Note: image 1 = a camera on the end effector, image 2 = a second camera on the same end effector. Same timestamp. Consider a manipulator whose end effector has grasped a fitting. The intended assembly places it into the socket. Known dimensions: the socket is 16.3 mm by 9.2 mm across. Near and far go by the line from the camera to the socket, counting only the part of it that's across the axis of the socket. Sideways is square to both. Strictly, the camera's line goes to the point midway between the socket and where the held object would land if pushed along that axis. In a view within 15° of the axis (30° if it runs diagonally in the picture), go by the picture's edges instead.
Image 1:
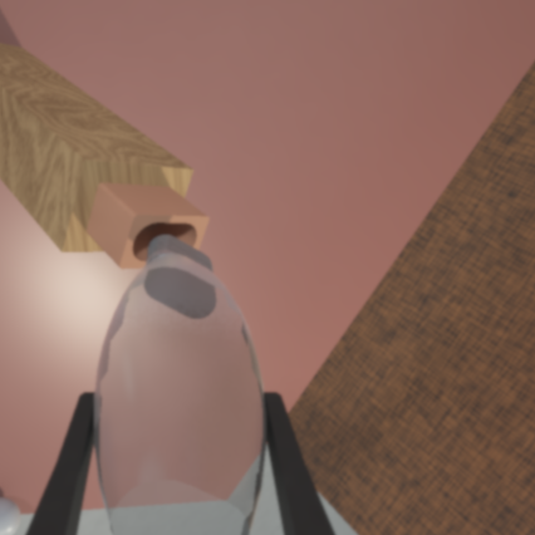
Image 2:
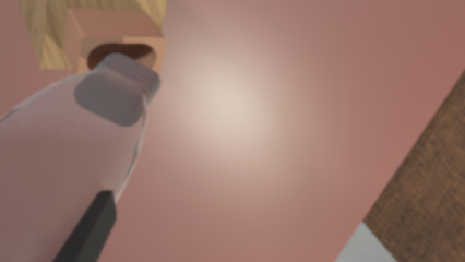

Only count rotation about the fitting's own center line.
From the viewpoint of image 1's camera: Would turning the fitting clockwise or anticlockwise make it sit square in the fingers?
anticlockwise
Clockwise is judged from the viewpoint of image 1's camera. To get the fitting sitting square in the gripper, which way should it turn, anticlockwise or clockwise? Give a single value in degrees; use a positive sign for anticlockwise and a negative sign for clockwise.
31
